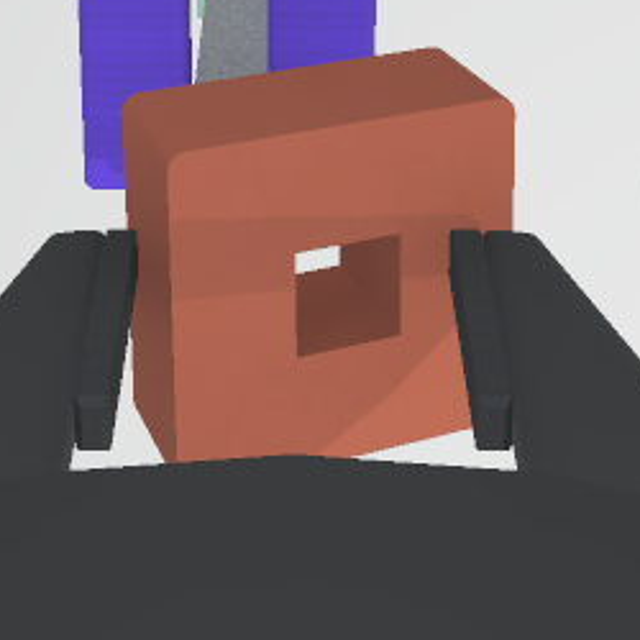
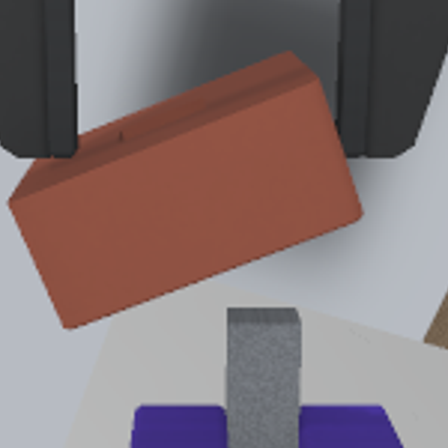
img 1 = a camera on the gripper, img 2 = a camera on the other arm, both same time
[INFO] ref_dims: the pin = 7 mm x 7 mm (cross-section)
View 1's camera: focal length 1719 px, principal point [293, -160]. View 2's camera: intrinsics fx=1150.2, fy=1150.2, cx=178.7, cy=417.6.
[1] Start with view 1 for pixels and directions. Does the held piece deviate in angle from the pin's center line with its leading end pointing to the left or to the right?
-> Left
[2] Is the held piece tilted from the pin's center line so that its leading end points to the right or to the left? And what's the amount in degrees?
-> 21 degrees left
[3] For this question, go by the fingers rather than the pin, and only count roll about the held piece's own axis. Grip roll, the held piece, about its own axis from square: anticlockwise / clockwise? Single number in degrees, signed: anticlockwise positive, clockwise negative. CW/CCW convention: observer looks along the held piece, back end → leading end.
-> 1
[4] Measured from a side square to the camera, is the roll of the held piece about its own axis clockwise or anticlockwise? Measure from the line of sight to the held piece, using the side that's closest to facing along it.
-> Clockwise
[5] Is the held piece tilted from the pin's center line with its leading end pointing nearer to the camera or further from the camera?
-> Further
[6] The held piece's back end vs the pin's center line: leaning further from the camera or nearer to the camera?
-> Nearer
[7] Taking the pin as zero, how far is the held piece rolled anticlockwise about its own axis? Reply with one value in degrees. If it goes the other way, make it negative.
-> 0
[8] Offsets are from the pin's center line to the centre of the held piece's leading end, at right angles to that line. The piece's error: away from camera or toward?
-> Toward the camera.
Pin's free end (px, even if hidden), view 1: [224, 227]
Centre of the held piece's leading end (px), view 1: [290, 227]
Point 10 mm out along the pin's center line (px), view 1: [219, 294]
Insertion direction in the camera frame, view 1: [0.00, -0.31, 0.95]
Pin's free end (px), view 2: [263, 315]
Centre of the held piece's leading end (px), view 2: [207, 239]
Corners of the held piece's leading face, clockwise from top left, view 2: [85, 255], [326, 161], [367, 219], [62, 334]
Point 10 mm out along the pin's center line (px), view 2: [265, 213]
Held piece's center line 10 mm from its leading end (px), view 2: [168, 136]
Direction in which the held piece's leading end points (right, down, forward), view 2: [0.36, 0.86, 0.35]
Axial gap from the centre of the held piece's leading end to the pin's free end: 8.4 mm
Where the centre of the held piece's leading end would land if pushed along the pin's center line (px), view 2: [207, 327]
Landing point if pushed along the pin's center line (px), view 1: [291, 174]
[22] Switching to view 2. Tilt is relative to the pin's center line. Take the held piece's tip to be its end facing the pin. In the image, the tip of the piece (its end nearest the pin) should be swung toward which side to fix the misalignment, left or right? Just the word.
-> left
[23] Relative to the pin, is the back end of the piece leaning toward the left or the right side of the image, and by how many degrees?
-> Toward the left side, 21 degrees
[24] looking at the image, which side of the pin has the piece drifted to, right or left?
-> left
